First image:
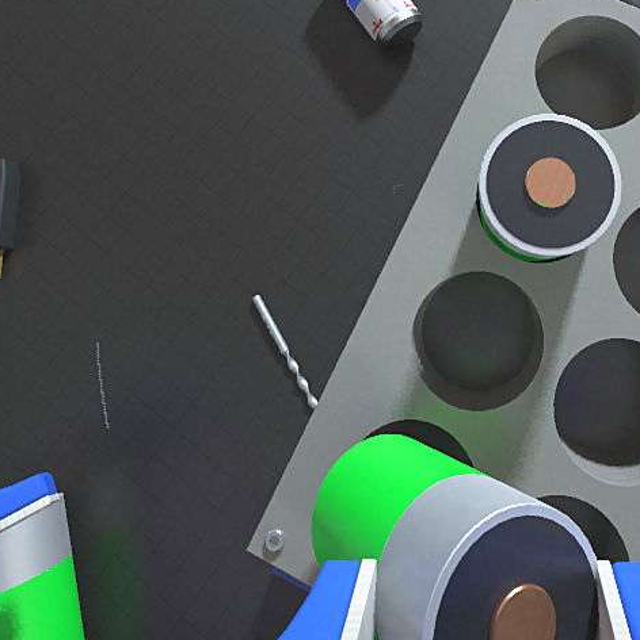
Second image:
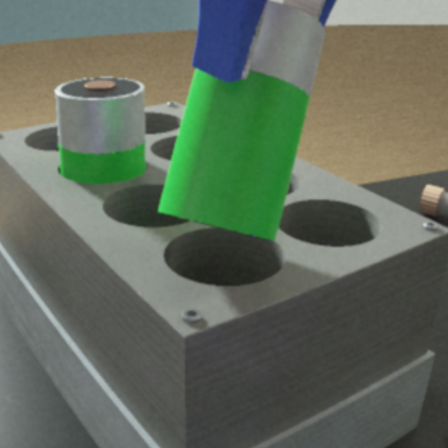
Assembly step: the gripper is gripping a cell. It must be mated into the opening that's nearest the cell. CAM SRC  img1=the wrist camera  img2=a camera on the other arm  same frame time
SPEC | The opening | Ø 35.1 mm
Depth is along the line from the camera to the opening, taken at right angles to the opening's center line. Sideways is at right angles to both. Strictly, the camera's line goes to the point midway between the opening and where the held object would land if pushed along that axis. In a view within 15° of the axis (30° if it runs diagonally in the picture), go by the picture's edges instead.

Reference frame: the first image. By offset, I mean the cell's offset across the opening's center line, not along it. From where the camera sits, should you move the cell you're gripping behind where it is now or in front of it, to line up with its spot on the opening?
In front
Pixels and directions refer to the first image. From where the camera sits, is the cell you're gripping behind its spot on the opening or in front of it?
Behind
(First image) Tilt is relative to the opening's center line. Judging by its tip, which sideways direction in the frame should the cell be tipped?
Right
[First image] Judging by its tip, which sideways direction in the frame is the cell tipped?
Left
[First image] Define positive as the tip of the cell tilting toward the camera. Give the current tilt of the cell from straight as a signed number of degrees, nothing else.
-13
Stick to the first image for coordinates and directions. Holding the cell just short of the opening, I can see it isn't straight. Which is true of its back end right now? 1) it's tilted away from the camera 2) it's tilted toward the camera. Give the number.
2
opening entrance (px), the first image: (408, 495)
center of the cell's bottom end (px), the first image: (381, 511)
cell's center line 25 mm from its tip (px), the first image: (425, 547)
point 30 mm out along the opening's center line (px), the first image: (391, 545)
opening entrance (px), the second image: (224, 254)
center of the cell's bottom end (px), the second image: (216, 227)
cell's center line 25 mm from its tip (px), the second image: (238, 139)
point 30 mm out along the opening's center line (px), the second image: (227, 156)
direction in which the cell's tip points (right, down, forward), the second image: [-0.25, 0.97, -0.06]
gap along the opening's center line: 10.8 mm
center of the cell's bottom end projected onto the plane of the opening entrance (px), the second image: (215, 261)
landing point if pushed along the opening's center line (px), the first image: (388, 496)
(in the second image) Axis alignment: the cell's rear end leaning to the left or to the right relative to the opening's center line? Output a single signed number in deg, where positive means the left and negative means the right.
-13
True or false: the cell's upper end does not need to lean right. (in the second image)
true
